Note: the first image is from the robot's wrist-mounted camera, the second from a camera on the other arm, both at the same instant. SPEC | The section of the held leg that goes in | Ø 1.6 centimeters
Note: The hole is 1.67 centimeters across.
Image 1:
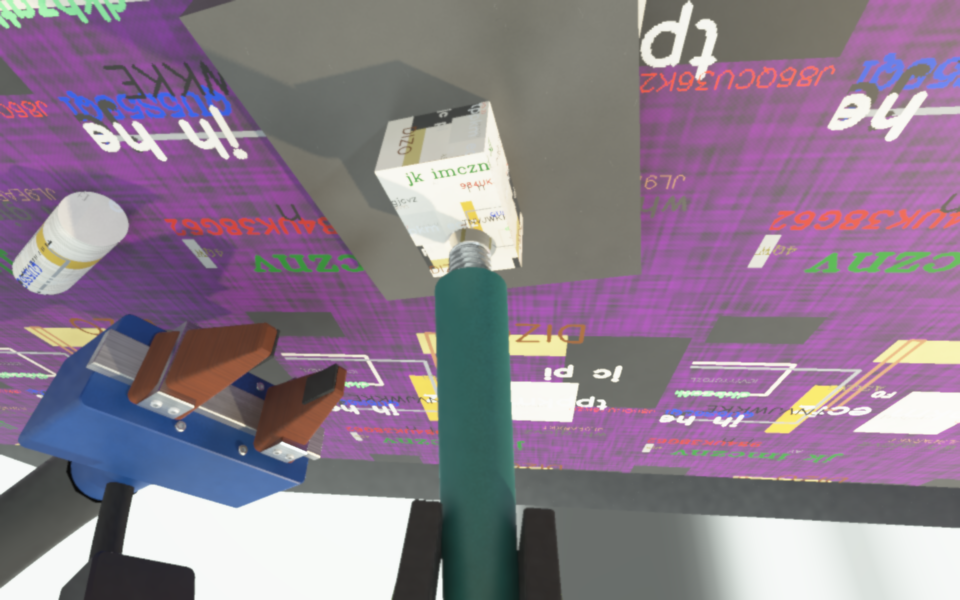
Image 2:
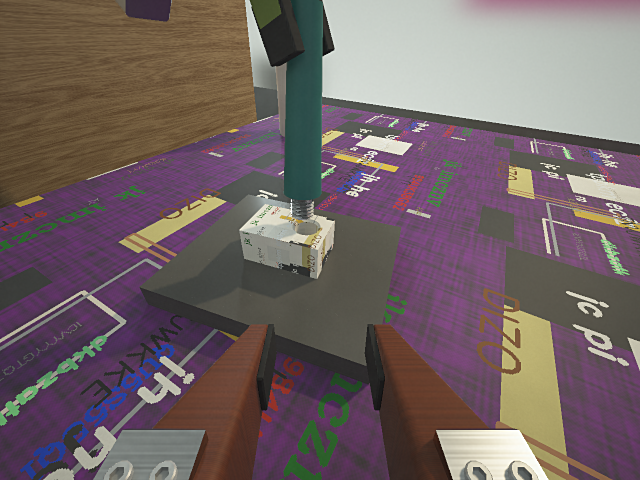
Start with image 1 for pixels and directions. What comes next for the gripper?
Tilt the held leg's back end 6° left and 4° away from the camera, pivoting on its leading end. Shift the held leg 4.0 mm away from the camera. Then push it straight in.
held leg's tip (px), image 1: (469, 255)
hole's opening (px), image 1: (470, 246)
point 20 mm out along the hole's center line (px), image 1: (466, 288)
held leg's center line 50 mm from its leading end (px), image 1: (473, 375)
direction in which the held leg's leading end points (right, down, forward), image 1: [-0.04, -0.79, 0.61]
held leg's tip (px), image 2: (302, 215)
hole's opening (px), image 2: (306, 226)
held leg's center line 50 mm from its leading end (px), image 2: (303, 141)
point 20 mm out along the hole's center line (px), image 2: (306, 202)
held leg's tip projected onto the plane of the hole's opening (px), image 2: (302, 224)
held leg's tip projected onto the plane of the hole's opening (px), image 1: (471, 239)
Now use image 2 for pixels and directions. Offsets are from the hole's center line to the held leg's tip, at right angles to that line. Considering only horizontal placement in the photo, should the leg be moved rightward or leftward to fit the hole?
It should be moved rightward.
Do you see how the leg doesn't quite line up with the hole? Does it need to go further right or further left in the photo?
It needs to go further right.
